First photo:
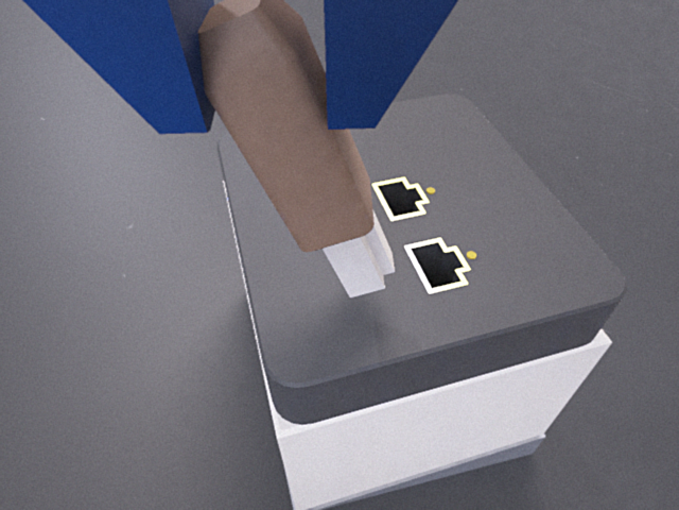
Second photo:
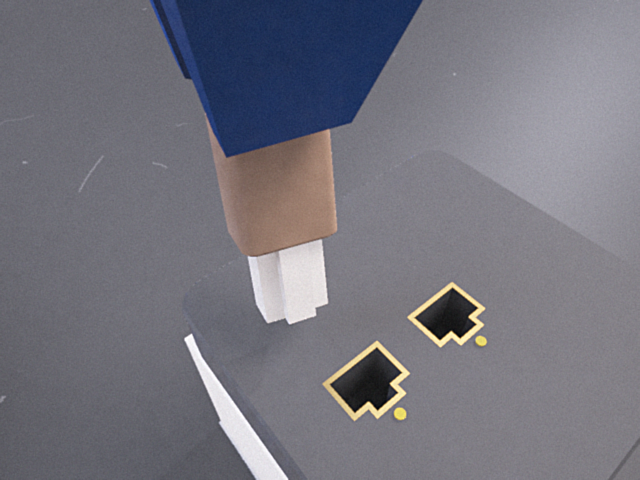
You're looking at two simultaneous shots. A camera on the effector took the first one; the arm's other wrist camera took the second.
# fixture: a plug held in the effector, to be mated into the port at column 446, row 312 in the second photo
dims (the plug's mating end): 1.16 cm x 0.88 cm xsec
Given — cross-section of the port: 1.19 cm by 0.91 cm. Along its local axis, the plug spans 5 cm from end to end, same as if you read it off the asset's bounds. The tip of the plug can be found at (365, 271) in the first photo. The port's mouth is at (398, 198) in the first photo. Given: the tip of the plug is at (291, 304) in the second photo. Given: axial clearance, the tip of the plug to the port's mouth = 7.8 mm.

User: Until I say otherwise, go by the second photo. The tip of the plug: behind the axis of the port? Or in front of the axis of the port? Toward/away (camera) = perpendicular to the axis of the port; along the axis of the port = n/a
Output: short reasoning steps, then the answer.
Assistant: The second photo: tip at (291, 304), port at (446, 312)
The first photo: tip at (365, 271), port at (398, 198)
Let g be the gap along the axis, d the offset away from the second photo's camera, and s the offset to the right in the second photo
s ≈ -29.5 mm
In the second photo it looks -8.5 mm out along the axis: 0.58 g + 0.79 d + 0.21 s = -8.5
In the first photo it looks -4.6 mm across the axis (right is positive): -0.91 d + 0.42 s = -4.6
Solving: g = 7.7 mm, d = -8.6 mm
Answer: in front

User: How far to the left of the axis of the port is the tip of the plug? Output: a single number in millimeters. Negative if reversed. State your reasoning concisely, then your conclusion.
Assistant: Tip at (291, 304), port at (446, 312)
Gap along the axis ≈ 7.8 mm
Pushed straight in, it lands at (294, 327)
Its miss has a component of 149.2 px to the left
Scale that way ≈ 5.06 px/mm
Offset = 149.2 / 5.06 = 29.5 mm
Answer: 29.5

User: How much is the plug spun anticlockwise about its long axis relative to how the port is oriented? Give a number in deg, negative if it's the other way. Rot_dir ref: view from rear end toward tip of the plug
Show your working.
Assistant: Across its tip, its midline runs from (262, 314) to (320, 295)
Matched to the port, that would run from (265, 318) to (316, 292)
So it's rolled about 14° clockwise
Answer: -14

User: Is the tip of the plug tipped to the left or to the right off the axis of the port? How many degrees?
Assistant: right, 8 degrees

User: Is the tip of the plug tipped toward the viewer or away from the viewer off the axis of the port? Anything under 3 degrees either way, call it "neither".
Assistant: toward

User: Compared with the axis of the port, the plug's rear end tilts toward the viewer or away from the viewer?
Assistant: away
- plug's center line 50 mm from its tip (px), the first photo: (234, 10)
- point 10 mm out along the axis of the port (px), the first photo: (401, 165)
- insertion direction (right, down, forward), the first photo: [0.01, 0.67, 0.75]
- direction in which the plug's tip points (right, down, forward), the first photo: [0.36, 0.67, 0.65]
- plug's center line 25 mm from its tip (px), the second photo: (274, 176)
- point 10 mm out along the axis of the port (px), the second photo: (456, 283)
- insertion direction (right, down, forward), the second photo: [0.01, 0.67, 0.75]
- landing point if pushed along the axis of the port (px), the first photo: (364, 295)

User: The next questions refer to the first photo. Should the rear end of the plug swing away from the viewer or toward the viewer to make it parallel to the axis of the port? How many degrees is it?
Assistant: toward, 1 degree
